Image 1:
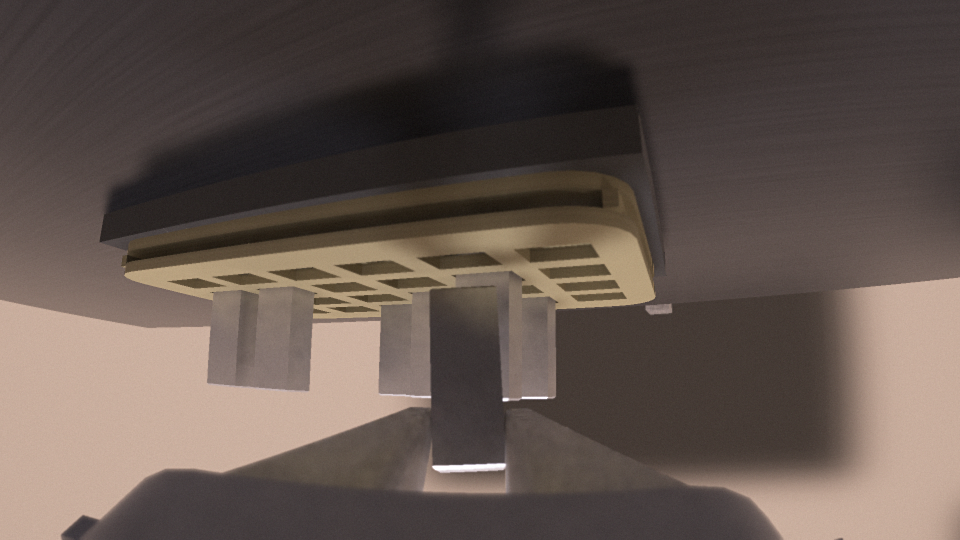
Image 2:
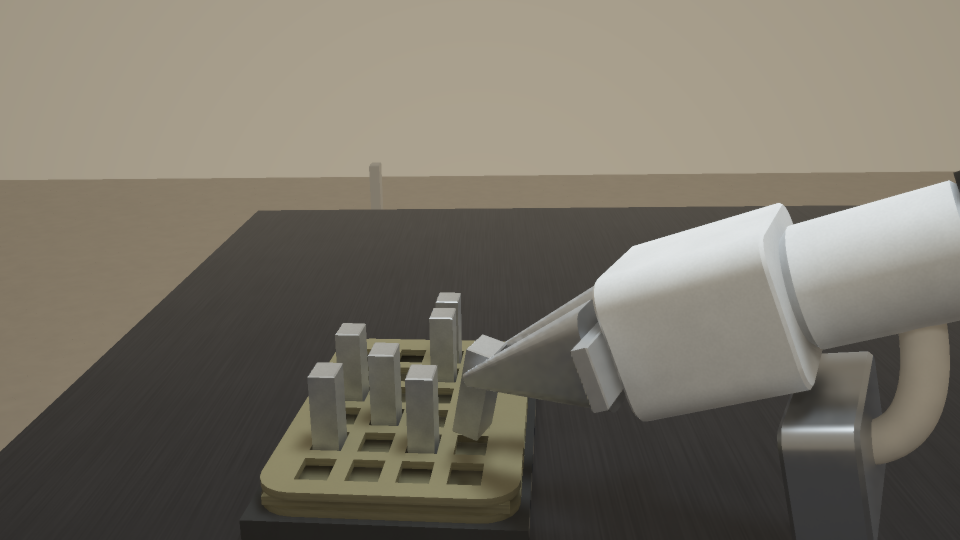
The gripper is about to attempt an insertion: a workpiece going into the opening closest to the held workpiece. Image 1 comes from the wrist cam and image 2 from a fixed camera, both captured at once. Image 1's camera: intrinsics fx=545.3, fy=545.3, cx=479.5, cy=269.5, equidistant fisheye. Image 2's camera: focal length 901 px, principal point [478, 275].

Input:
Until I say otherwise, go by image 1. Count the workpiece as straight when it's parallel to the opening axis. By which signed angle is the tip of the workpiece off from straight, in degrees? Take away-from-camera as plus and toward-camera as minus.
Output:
+12°

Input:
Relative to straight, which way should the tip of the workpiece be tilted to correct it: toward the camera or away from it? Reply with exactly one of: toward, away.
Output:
toward

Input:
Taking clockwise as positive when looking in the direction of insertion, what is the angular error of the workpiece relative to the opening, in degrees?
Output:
20°

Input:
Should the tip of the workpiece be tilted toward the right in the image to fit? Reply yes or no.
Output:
yes

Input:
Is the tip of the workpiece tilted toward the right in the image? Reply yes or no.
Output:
no

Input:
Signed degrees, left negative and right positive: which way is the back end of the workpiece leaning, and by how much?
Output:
+3°

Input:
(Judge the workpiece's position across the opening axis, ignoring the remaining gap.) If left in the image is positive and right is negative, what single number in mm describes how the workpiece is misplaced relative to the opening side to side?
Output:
-1.0 mm

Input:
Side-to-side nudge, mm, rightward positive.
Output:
-1.0 mm

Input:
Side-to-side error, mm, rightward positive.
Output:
1.0 mm

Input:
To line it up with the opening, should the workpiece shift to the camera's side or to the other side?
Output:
the other side
